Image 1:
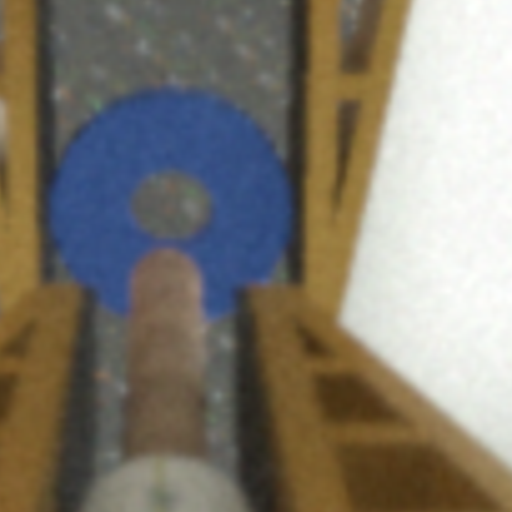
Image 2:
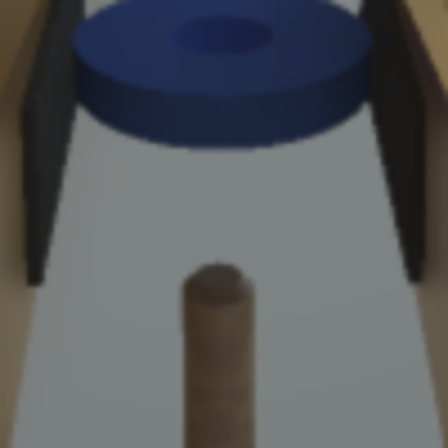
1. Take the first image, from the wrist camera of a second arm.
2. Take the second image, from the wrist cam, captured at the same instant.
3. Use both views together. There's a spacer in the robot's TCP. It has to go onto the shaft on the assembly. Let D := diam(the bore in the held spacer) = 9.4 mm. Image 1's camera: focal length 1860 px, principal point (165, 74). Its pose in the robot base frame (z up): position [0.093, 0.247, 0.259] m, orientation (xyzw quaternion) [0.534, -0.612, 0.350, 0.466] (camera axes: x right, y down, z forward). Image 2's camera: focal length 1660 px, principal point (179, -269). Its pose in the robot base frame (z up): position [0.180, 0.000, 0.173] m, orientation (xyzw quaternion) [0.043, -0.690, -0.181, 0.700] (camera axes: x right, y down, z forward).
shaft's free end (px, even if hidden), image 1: (165, 277)
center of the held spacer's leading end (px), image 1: (171, 212)
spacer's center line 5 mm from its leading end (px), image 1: (171, 200)
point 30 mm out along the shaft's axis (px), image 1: (165, 199)
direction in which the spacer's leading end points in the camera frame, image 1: [0.00, 0.20, -0.98]
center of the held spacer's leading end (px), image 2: (222, 87)
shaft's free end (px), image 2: (218, 274)
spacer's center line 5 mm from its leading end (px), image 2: (222, 35)
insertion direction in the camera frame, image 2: [0.02, 0.98, 0.19]
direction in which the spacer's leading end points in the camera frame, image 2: [0.02, 0.98, 0.19]
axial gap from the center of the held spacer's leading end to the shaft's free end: 19.6 mm
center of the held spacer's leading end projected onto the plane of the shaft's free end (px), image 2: (224, 282)
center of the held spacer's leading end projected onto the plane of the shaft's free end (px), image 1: (171, 264)
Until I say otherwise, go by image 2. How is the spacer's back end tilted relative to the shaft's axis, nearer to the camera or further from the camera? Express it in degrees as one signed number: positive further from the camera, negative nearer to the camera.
0
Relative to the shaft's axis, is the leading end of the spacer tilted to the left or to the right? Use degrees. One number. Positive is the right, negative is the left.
0
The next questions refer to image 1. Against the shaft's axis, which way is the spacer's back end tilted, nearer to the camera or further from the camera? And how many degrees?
0°
